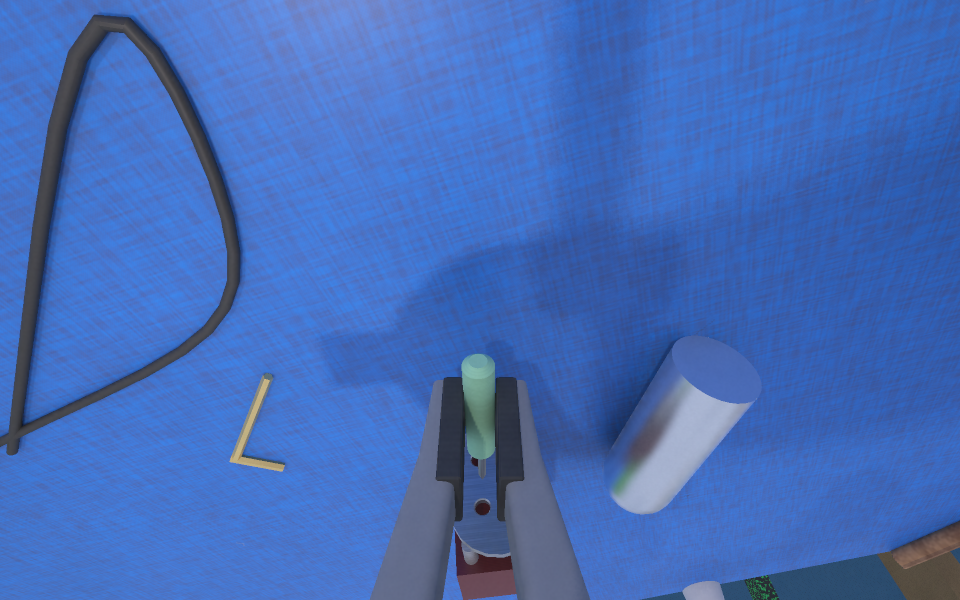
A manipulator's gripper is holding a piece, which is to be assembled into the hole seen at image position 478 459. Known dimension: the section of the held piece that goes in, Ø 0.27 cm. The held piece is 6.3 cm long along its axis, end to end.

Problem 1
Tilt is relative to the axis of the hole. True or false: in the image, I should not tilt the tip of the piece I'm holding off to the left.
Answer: True
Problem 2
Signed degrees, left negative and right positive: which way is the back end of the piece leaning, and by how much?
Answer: +3°
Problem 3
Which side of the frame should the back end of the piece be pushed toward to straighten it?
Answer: Left
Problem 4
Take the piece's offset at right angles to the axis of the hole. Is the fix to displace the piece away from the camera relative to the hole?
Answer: Yes
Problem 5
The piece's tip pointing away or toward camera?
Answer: away
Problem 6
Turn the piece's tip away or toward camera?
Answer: toward
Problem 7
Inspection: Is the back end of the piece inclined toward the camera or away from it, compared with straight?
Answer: The back end is inclined 2° toward the camera.
